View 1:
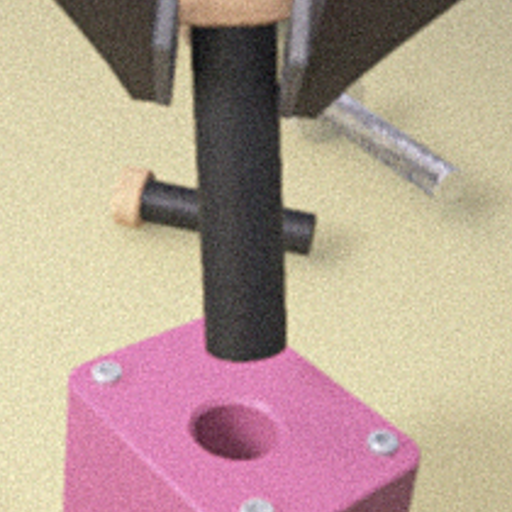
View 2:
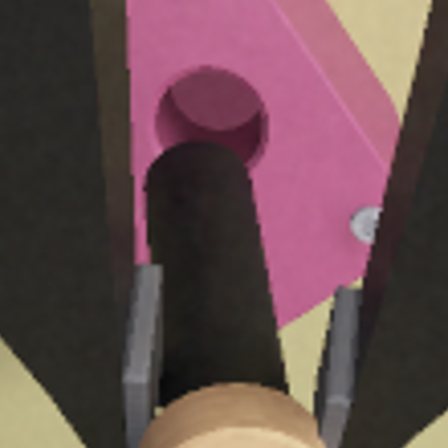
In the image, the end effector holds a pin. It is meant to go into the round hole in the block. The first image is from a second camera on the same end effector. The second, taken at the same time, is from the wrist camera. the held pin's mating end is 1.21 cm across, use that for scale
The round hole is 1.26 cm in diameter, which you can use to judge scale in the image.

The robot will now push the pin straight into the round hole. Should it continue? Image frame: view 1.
No. Tilt the pin's tail end 9° right and 11° to the near side, pivoting on its tip. Shift the pin 3.8 mm to the near side. Then guide it straight in.
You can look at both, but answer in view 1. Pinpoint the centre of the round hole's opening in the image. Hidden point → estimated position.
(236, 427)
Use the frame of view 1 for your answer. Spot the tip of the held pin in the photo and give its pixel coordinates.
(246, 345)
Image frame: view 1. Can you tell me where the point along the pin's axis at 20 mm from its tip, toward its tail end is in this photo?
(241, 212)
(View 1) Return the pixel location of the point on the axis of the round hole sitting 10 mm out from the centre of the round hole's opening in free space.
(243, 370)
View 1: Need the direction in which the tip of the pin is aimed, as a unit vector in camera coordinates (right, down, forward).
[0.02, 0.98, 0.21]
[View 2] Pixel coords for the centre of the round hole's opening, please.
(208, 127)
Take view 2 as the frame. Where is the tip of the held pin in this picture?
(198, 189)
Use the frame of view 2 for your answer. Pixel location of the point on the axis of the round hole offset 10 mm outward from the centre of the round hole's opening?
(203, 151)
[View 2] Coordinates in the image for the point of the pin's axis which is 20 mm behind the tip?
(210, 287)
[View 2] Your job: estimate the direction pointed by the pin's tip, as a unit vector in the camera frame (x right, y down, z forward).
[-0.14, -0.64, 0.75]
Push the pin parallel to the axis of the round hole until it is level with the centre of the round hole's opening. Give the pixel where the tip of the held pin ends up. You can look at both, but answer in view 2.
(204, 158)
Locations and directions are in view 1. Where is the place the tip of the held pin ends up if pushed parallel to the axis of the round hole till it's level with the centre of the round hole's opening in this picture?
(238, 410)
